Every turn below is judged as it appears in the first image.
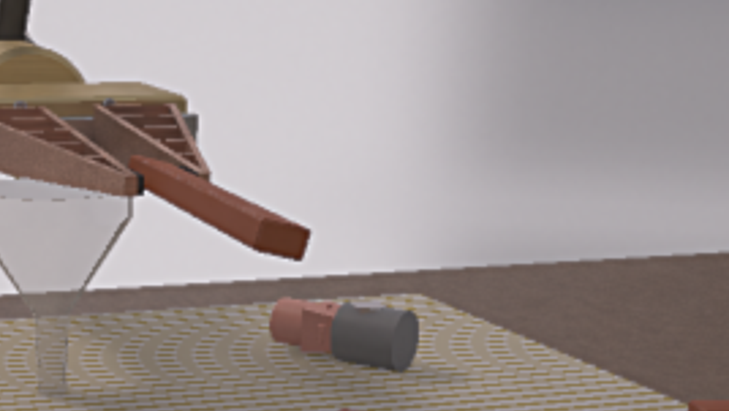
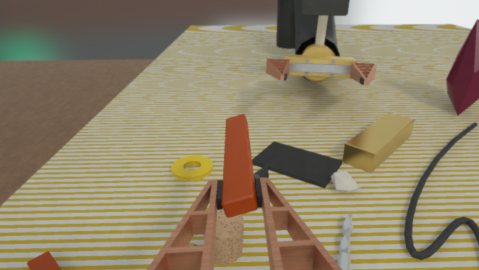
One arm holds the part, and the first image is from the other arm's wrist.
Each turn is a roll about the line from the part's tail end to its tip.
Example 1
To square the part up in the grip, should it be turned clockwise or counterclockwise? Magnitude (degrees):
15 deg counterclockwise
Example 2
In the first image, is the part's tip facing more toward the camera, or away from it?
Toward
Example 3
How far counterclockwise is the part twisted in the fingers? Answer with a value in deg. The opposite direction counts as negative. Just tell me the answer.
-15
